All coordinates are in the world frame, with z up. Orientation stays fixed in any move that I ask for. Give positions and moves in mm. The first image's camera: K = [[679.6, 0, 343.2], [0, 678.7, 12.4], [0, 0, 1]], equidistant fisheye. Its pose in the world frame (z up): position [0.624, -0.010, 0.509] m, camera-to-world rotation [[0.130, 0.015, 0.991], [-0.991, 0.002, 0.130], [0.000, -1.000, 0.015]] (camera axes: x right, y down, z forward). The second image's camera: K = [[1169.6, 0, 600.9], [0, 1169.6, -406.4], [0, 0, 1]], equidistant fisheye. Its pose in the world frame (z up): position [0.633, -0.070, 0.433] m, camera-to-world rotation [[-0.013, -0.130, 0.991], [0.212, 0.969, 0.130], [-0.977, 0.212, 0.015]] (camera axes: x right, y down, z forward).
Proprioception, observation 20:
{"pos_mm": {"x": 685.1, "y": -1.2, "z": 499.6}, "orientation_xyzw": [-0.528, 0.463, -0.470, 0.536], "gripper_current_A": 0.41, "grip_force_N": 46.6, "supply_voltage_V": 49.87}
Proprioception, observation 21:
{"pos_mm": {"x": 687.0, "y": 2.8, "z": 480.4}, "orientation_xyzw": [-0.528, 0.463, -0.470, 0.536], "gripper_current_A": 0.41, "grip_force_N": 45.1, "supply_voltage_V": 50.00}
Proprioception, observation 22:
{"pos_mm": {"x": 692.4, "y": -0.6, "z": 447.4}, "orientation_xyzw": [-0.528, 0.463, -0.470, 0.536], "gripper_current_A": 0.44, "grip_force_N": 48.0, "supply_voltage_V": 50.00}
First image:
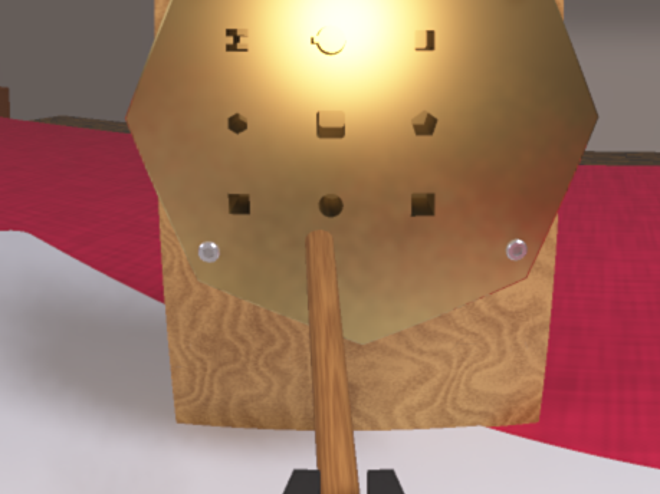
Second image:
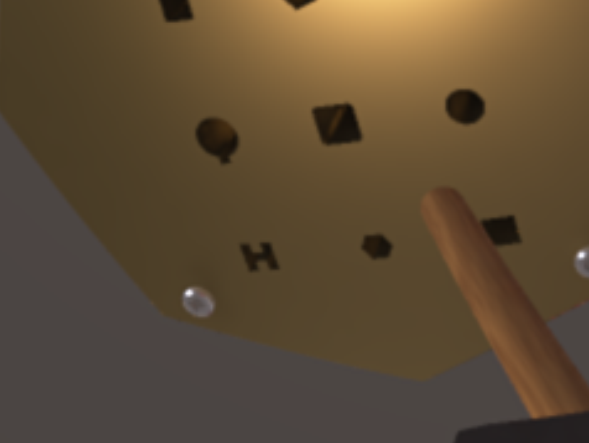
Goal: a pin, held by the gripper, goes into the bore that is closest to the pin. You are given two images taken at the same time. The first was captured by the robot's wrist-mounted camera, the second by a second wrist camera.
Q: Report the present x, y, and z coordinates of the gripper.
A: {"x": 692.4, "y": -0.6, "z": 447.4}

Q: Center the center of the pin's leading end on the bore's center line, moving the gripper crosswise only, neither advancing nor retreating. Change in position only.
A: {"x": 0.2, "y": -1.7, "z": 0.0}
